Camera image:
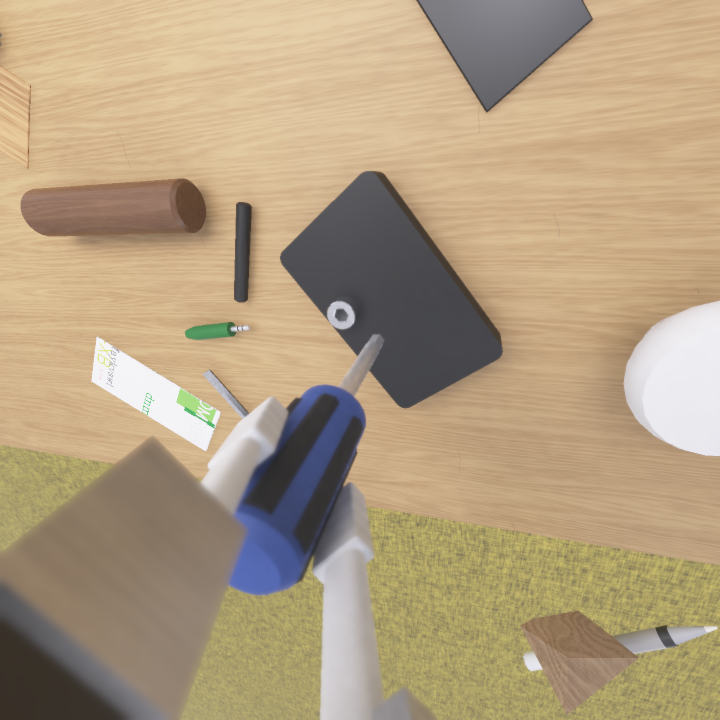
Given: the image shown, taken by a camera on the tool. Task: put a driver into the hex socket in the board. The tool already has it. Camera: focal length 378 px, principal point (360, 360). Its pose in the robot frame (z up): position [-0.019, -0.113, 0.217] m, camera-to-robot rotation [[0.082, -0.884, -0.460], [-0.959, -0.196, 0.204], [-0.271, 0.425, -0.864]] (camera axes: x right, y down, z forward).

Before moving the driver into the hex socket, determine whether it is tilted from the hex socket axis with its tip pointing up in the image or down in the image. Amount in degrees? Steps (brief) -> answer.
Tip at (377, 340)
50 mm back along its center line: (346, 391)
If it were straight, that would be at (346, 391)
The difference has a component of 0.0 px up in the image
At about 2.35 px/mm, that's 0.0 / 2.35 = 0.0 mm
Its back end leans asin(0.0 / 50) = 0° that way
Final answer: 0 degrees
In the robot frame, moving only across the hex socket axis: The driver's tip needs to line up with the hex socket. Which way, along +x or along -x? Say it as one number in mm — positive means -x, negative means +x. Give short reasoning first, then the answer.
Move right ≈ -23.5 mm, along [0.09, -1.00, 0.00]
Move down in the image ≈ -5.0 mm, along [-1.00, -0.09, 0.00]
x: -23.5 × 0.09 + -5.0 × -1.0 = 2.9 mm
Final answer: -2.9
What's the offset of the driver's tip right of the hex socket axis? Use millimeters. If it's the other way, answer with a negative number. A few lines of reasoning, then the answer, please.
Tip at (377, 340), hex socket at (340, 315)
Gap along the axis ≈ 14.9 mm
Pushed straight in, it lands at (384, 329)
Its miss has a component of 43.9 px right
Scale that way ≈ 1.86 px/mm
Offset = 43.9 / 1.86 = 23.6 mm
Final answer: 23.6
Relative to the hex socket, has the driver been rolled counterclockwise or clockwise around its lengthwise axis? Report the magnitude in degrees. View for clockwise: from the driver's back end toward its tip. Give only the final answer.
0 degrees
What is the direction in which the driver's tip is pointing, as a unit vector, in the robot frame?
[0.00, 0.00, -1.00]
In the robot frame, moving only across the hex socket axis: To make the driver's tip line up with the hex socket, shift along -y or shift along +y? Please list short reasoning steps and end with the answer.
Move right ≈ -23.5 mm, along [0.09, -1.00, 0.00]
Move down in the image ≈ -5.0 mm, along [-1.00, -0.09, 0.00]
y: -23.5 × -1.0 + -5.0 × -0.09 = 24.0 mm
Final answer: +y
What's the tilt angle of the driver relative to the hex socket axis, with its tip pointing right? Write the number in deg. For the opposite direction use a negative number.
0
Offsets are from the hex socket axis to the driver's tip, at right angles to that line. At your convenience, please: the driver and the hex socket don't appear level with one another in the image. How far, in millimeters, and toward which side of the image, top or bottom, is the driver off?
Toward the bottom, 5.0 mm
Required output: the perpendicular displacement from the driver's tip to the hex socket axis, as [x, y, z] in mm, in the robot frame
[2.9, 23.9, 0.0]
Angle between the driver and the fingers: 26 degrees
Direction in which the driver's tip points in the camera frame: [0.27, -0.42, 0.86]
